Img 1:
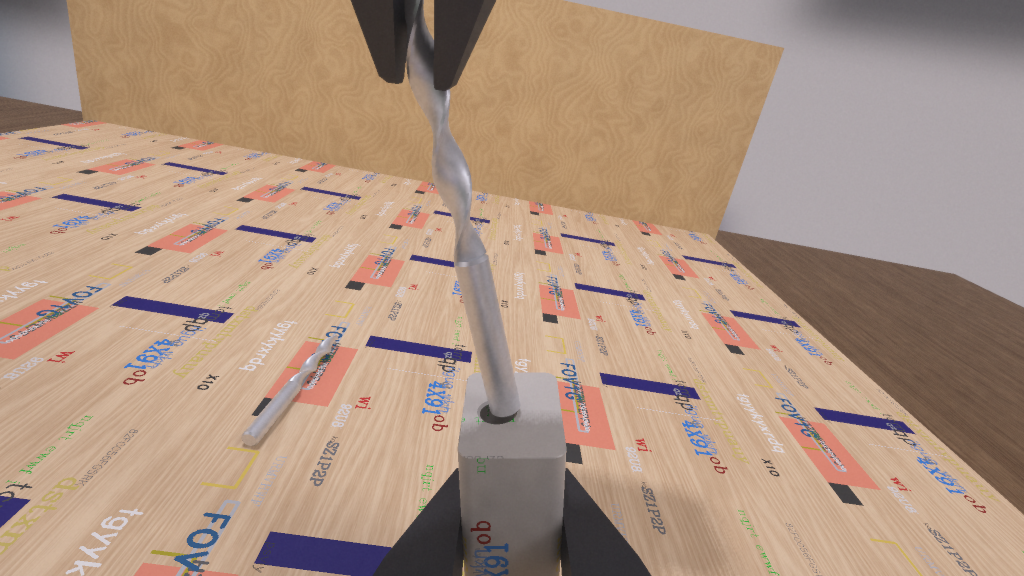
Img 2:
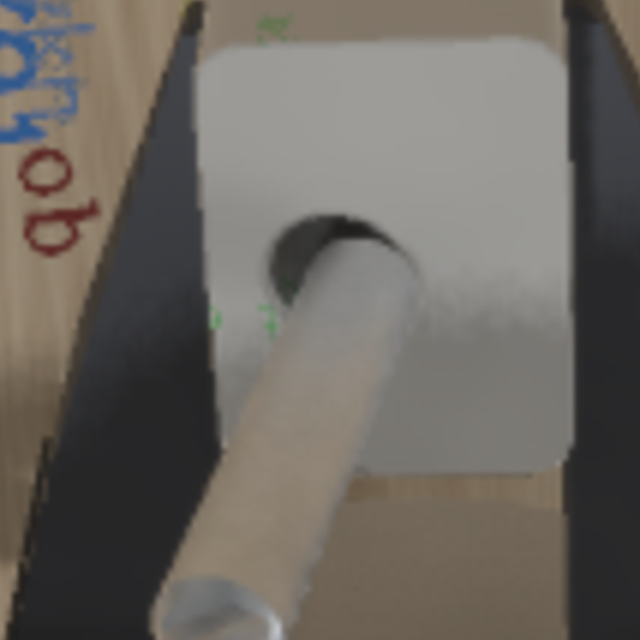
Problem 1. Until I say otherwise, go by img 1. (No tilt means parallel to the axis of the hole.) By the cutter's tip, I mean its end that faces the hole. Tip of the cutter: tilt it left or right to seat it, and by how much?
Left by 11°

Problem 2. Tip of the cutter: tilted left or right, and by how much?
Right by 11°

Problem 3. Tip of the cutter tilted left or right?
Right

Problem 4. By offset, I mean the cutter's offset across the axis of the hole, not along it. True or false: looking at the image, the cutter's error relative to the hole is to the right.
True

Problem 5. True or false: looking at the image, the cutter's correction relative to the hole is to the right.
False
